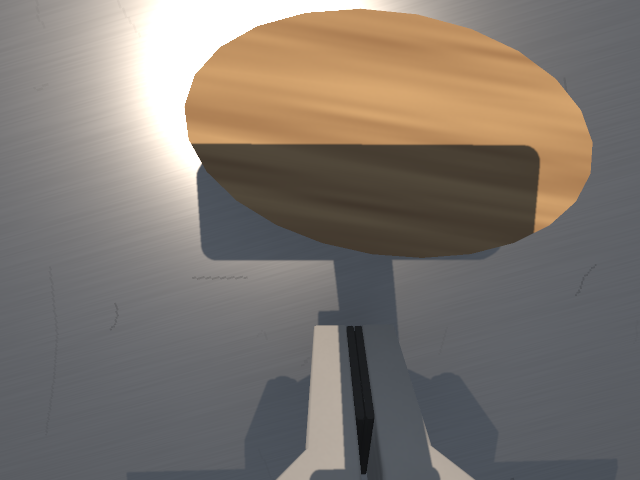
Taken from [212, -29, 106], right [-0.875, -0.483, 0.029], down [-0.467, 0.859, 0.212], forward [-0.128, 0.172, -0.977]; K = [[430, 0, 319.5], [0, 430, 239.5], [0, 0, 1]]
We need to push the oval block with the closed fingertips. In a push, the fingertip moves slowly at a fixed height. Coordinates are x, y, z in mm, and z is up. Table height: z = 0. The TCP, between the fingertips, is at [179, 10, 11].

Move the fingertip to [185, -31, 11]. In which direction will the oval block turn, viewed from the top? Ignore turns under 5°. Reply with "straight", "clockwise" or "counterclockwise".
counterclockwise

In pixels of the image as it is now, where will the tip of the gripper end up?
[418, 199]

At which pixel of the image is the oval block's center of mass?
[384, 141]

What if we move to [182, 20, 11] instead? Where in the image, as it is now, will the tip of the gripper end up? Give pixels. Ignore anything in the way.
[317, 385]

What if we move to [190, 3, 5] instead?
[322, 302]
